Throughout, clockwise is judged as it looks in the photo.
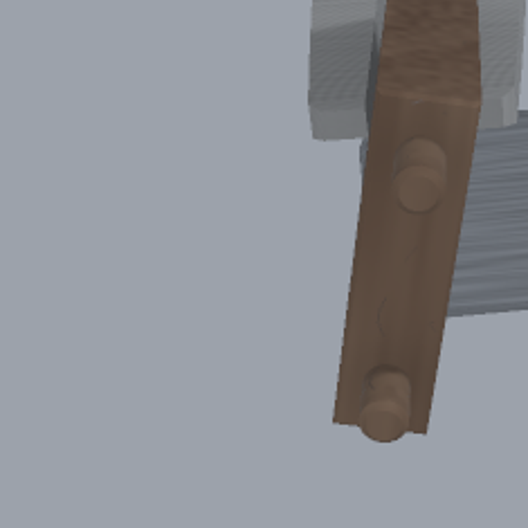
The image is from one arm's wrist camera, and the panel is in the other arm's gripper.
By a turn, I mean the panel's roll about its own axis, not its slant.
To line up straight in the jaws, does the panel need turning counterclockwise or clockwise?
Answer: counterclockwise
